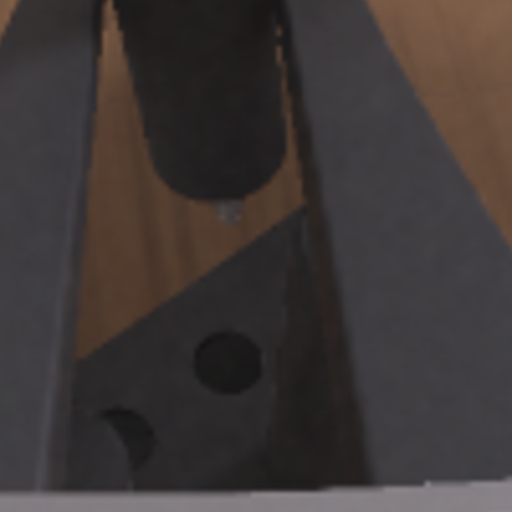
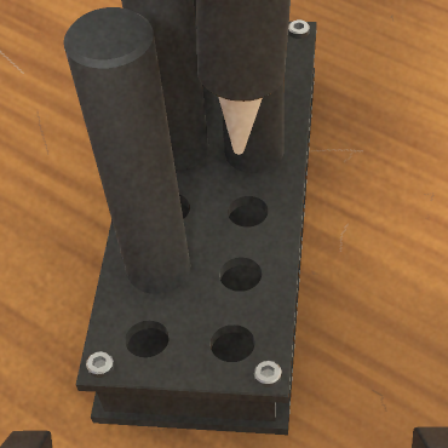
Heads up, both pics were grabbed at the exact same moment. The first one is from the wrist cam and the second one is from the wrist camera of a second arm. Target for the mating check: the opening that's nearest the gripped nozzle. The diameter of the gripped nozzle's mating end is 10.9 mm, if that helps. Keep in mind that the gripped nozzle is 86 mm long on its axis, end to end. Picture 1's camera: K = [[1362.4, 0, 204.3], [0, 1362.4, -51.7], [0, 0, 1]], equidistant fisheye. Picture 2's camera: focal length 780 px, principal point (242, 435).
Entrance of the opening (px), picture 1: (228, 362)
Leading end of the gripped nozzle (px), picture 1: (230, 219)
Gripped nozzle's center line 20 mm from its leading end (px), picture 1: (216, 135)
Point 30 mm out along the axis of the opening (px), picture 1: (233, 273)
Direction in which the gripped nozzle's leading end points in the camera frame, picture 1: [0.10, 0.66, 0.74]
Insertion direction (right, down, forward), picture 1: [-0.01, 0.67, 0.74]
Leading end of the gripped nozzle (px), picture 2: (238, 150)
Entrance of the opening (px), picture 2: (240, 274)
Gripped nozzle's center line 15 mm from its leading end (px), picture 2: (240, 87)
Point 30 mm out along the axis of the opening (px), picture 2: (234, 190)
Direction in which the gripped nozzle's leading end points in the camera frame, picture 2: [-0.03, 0.52, 0.85]
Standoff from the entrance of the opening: 42 mm
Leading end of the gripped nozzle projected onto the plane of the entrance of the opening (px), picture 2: (246, 275)
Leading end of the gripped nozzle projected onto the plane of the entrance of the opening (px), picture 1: (224, 353)
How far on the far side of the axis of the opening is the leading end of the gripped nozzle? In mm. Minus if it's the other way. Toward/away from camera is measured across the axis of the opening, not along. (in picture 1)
2
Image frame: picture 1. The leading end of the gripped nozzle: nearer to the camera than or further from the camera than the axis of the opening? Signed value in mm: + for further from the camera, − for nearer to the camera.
2
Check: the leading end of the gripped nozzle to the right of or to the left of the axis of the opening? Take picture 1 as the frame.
Left
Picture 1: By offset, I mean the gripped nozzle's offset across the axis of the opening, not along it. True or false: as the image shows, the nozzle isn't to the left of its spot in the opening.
False
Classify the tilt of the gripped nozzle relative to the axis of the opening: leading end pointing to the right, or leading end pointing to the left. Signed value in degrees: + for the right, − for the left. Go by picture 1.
6
